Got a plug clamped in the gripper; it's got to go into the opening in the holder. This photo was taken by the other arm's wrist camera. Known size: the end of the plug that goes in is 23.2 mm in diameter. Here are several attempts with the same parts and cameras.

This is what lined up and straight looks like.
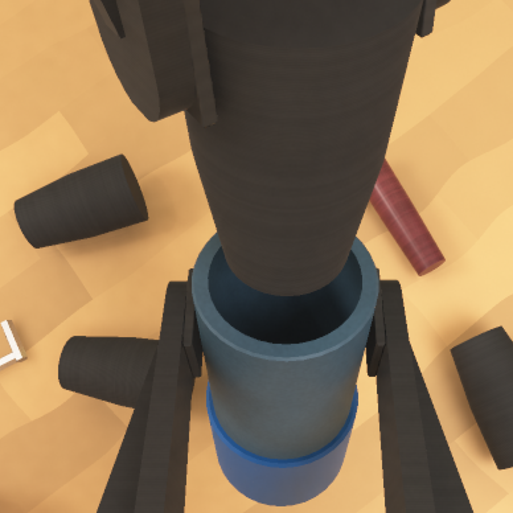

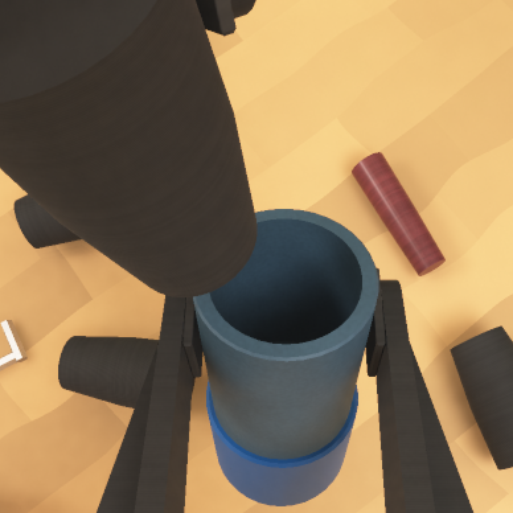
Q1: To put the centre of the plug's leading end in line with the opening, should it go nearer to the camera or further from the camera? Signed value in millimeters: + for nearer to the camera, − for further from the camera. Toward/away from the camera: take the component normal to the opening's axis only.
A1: -1
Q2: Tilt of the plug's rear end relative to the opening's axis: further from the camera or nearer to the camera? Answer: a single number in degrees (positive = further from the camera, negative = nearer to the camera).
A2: -8

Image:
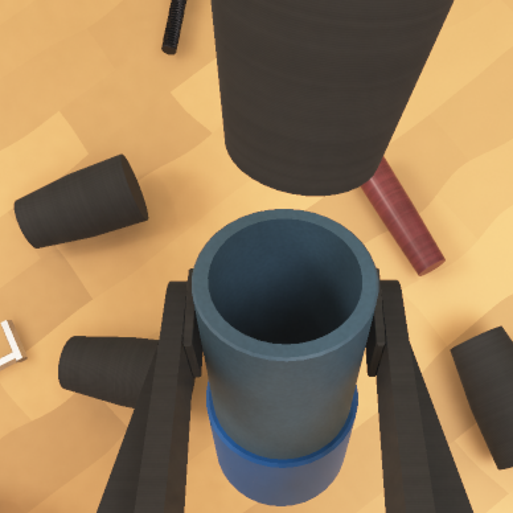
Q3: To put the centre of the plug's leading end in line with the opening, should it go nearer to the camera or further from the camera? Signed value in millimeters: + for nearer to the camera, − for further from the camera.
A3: -2
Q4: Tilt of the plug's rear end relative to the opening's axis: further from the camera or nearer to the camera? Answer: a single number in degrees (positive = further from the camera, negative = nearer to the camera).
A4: 6

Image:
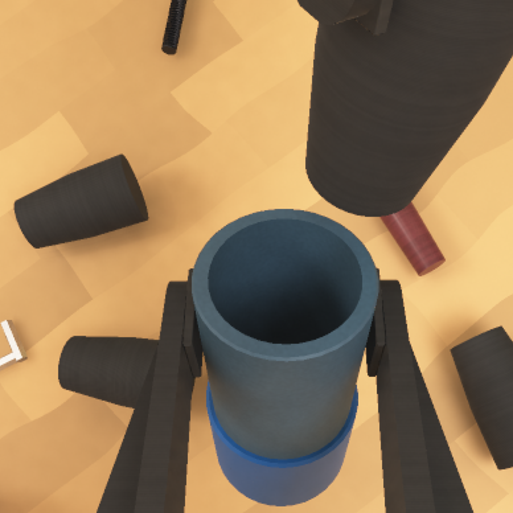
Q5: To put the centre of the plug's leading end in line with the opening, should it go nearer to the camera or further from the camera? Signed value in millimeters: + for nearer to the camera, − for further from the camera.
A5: 15
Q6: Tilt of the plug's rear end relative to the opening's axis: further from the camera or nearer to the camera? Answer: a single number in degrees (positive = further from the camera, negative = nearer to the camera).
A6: -2

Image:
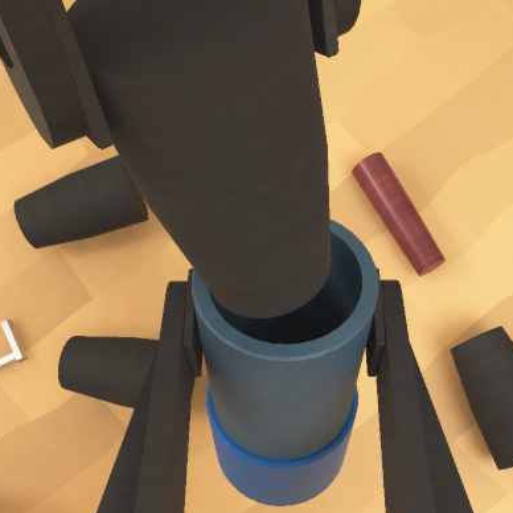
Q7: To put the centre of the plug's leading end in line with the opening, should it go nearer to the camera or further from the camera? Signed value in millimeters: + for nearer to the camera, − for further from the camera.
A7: -2
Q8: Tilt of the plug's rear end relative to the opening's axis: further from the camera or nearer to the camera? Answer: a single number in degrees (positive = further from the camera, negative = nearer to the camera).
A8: 4

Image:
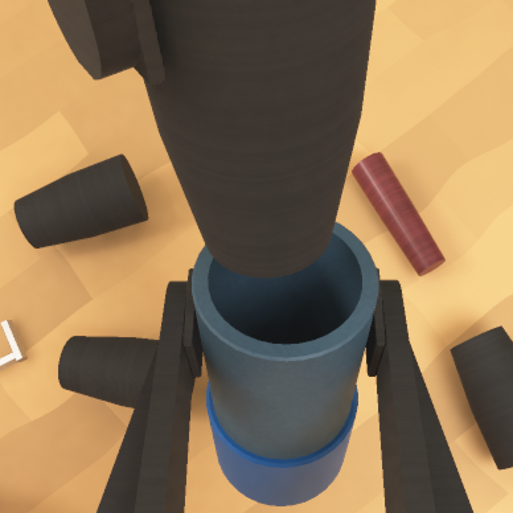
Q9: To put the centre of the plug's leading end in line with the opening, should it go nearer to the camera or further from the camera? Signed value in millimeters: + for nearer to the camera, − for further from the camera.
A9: 0
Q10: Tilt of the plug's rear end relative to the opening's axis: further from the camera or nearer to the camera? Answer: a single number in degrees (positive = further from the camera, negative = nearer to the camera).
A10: 1

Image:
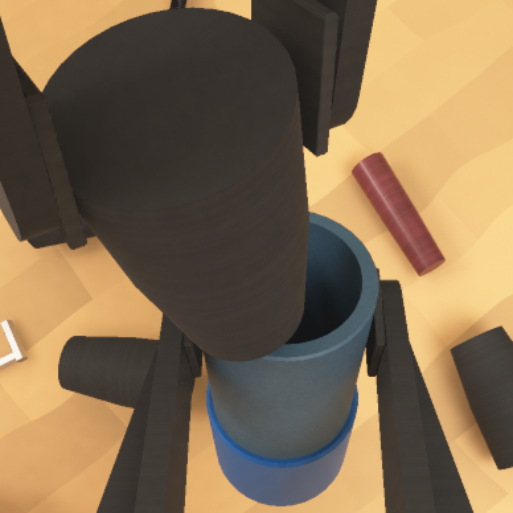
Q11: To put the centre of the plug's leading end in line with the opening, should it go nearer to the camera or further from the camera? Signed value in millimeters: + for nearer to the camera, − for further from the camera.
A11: -6
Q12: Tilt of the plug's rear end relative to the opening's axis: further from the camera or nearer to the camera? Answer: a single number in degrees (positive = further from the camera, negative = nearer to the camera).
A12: -5

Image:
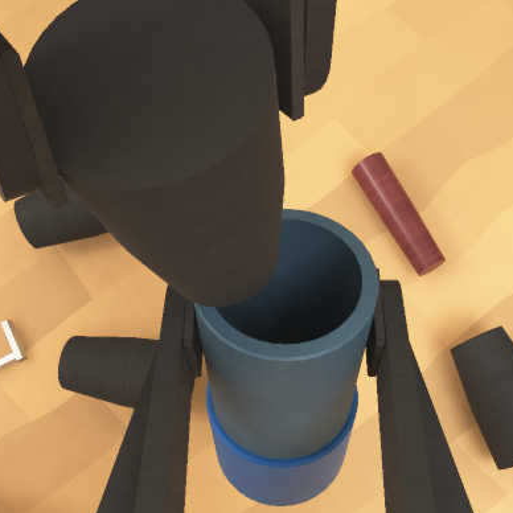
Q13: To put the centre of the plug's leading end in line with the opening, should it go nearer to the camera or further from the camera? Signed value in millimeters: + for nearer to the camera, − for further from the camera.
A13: 4
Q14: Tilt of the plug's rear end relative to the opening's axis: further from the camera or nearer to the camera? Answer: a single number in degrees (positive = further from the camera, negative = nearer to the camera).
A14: -14
